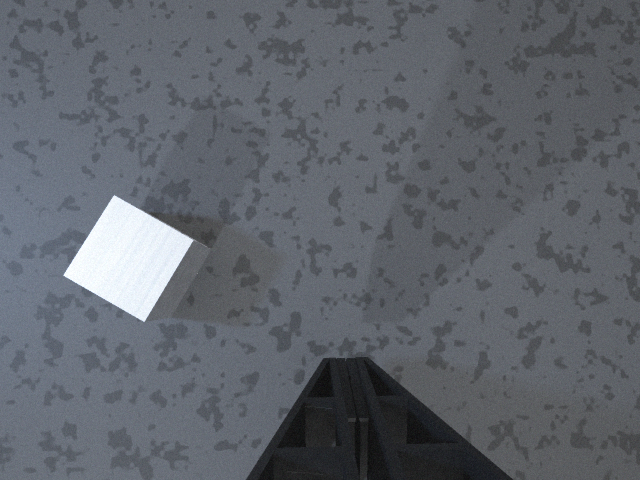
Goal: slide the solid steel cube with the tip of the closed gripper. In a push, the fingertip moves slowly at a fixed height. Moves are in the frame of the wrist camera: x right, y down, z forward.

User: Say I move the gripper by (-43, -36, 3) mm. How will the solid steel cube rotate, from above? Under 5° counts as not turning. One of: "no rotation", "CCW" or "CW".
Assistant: CCW

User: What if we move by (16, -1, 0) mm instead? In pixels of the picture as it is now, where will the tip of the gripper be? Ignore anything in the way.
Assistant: (407, 377)

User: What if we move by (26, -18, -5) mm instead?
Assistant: (448, 319)

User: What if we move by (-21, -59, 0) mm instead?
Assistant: (267, 157)
